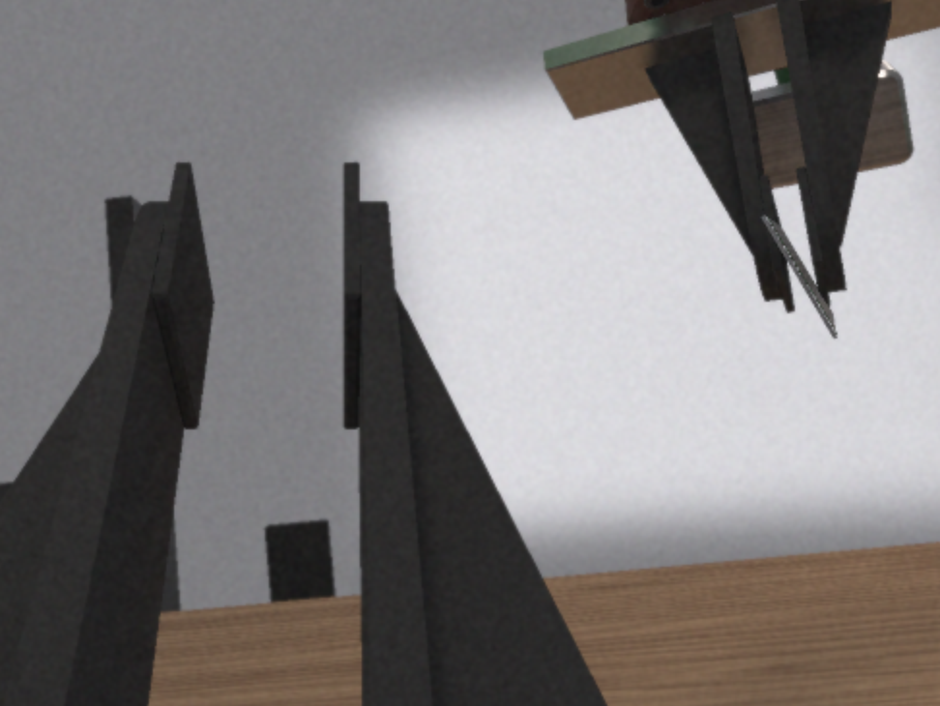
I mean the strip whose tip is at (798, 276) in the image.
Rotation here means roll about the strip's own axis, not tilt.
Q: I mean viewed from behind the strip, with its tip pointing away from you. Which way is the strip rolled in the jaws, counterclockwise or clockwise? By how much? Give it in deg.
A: clockwise, 19°

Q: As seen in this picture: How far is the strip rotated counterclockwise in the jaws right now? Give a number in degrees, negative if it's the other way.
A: +19

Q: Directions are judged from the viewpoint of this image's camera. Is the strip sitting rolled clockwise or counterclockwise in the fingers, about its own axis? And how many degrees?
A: counterclockwise, 19°
